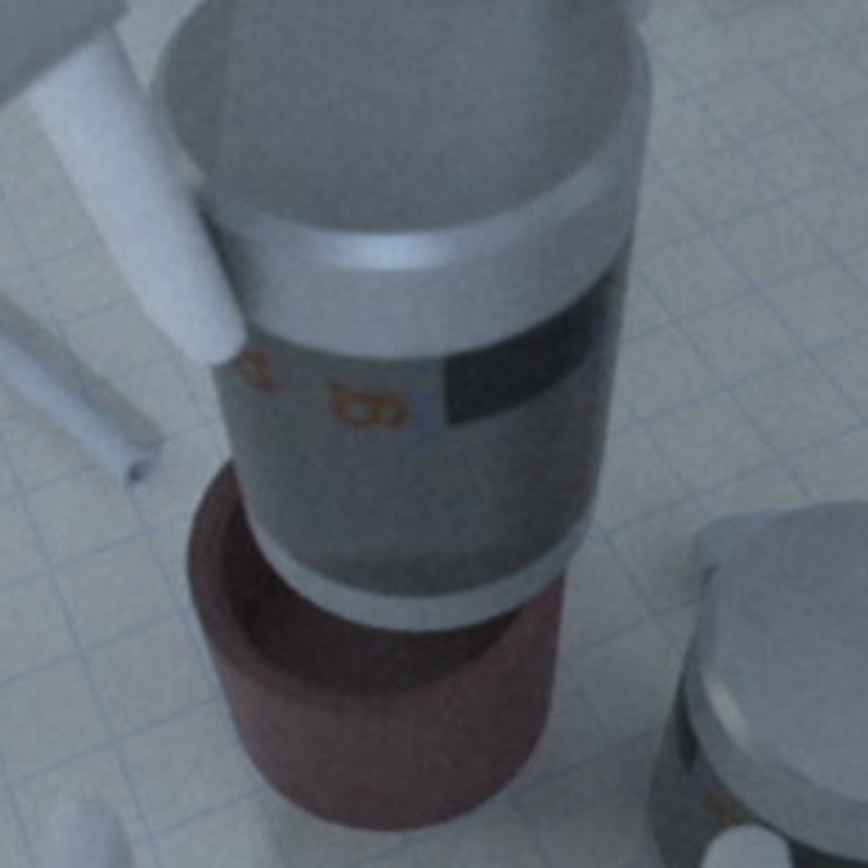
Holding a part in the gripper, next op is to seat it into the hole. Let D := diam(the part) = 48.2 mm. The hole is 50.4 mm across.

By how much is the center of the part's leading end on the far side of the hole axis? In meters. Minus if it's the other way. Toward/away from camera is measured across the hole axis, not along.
-0.009
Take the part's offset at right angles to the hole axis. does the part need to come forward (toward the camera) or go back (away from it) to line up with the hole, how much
back, 9 mm
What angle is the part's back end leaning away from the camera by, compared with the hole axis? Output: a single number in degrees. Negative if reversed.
0
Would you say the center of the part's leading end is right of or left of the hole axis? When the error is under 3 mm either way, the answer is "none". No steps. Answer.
Right
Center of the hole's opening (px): [375, 543]
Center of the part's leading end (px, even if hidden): [420, 482]
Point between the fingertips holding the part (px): [407, 154]
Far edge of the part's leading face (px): [409, 358]
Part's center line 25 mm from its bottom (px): [414, 367]
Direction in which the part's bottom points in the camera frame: [0.06, 0.53, 0.85]
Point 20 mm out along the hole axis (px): [368, 471]
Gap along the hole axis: 0.029 m
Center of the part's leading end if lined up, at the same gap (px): [364, 435]
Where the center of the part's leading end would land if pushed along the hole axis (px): [426, 588]
